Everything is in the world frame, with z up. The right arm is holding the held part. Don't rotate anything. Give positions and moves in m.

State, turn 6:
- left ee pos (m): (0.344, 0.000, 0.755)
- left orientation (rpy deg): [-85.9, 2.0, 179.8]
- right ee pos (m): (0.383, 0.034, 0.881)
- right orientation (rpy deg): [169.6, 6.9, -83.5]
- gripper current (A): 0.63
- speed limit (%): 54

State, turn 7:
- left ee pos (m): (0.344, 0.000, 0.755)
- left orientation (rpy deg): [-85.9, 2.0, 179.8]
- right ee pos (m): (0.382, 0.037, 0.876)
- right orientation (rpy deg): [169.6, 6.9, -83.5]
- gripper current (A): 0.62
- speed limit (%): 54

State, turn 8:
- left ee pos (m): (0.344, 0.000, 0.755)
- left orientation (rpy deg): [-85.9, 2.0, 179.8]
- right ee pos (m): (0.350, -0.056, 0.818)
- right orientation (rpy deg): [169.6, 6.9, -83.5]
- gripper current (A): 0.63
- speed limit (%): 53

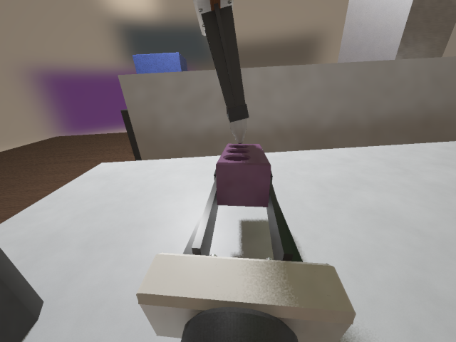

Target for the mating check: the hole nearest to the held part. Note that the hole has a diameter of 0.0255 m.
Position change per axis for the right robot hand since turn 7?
(-0.032, -0.093, -0.058)
